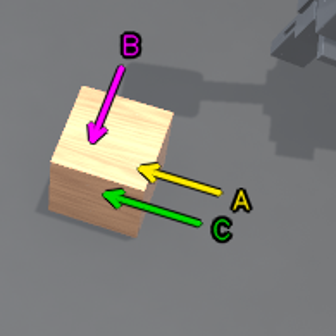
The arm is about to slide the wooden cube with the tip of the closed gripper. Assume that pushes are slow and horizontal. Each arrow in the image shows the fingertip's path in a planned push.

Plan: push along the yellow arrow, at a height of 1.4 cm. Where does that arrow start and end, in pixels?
From (218, 192) to (141, 169)

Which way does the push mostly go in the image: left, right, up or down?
left

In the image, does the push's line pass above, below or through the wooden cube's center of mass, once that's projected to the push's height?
Above it

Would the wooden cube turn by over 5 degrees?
Yes.
